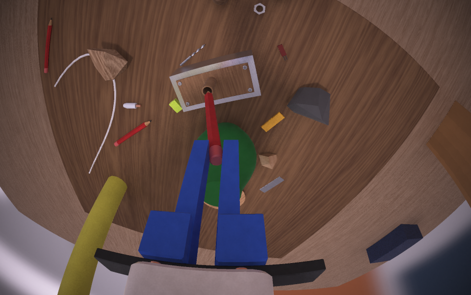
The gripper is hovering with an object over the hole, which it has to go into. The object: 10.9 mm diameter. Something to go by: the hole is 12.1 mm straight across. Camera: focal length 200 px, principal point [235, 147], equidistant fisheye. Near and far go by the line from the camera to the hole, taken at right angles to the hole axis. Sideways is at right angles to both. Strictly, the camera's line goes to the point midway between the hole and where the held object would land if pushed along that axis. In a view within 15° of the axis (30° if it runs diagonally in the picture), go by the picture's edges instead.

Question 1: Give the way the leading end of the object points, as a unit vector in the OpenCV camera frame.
[-0.16, -0.62, 0.77]
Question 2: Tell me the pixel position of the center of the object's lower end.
[208, 91]
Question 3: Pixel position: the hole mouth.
[207, 91]
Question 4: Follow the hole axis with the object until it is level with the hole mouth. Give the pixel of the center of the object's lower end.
[208, 90]
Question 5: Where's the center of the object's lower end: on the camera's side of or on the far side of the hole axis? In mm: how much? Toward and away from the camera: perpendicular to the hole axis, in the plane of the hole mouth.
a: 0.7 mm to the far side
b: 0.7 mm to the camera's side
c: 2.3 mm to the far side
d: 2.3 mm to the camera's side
d
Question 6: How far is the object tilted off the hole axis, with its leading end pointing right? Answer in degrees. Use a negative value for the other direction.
-10
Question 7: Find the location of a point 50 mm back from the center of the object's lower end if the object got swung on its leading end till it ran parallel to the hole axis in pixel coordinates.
[201, 109]
